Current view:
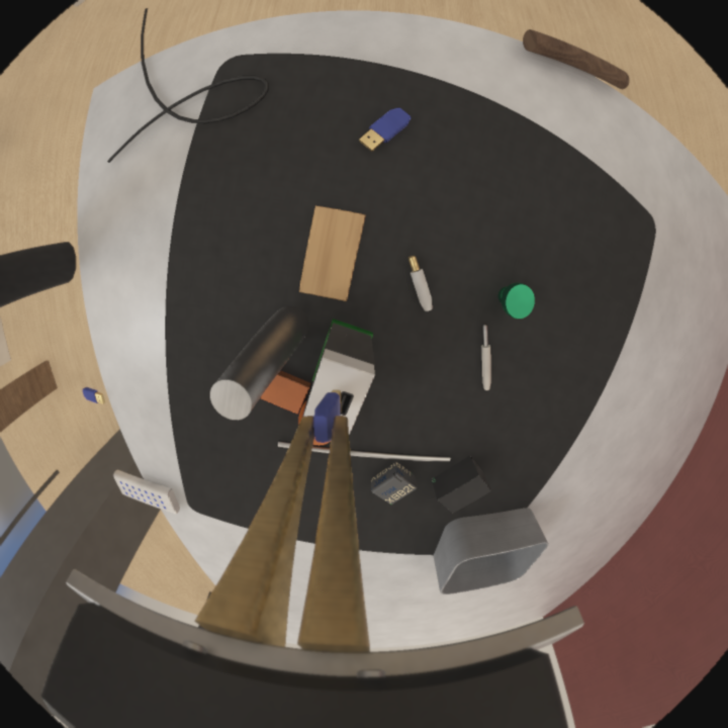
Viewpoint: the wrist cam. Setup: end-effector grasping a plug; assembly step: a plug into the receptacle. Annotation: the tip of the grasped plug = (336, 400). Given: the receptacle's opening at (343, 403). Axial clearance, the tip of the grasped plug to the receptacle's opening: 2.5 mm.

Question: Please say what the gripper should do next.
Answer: Tilt the plug's tail end 7° right and 12° away from the camera, pivoting on its tip. Turn it 21° clockwise, as seen from its tail end. Shift the plug 3.9 mm right and 2.8 mm away from the camera. Then push it straight in.

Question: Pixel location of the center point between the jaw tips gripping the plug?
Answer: (325, 421)

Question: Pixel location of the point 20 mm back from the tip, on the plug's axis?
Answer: (329, 413)

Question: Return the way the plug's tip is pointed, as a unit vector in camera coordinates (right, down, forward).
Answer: [0.09, -0.19, 0.98]

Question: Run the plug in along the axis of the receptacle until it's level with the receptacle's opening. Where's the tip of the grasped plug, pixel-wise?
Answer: (337, 398)

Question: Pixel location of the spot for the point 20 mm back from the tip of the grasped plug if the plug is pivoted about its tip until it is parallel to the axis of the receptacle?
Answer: (333, 422)
